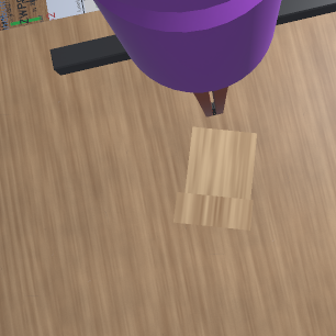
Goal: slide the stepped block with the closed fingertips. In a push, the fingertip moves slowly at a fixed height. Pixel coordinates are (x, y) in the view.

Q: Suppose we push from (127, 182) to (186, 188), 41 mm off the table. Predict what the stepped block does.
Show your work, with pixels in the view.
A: In the view, it goes mostly right.
The center of mass is at (217, 193).
The push's line passes through the center of mass.
Pushing right, through the center of mass, slides it with almost no turn.
Answer: It slides along with almost no turn.
